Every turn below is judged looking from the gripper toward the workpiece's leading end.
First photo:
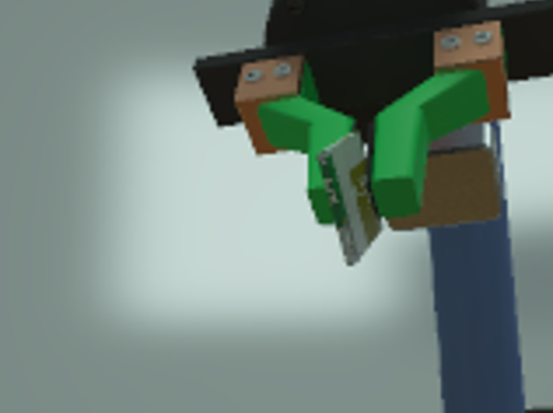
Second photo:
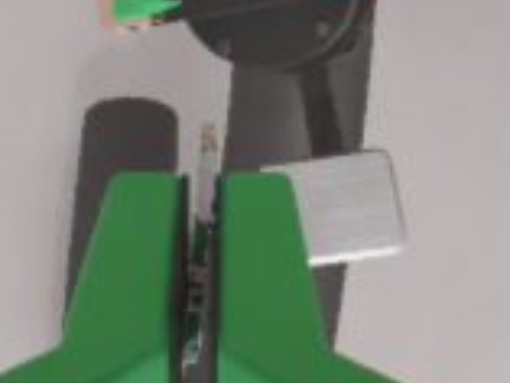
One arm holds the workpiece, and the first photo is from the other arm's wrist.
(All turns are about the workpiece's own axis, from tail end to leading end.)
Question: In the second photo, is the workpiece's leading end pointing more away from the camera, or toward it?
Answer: away

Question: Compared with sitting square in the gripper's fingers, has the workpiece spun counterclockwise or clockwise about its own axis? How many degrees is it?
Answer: 6° clockwise

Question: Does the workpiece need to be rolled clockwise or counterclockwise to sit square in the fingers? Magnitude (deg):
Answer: 6° counterclockwise
